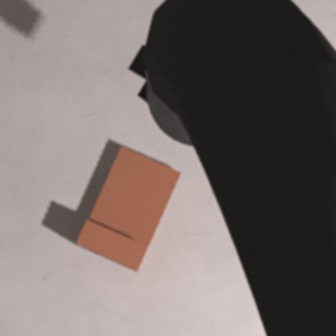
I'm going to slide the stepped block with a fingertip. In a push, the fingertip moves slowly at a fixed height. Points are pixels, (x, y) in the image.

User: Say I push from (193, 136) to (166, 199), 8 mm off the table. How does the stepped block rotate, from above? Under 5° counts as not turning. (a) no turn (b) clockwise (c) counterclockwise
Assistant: b
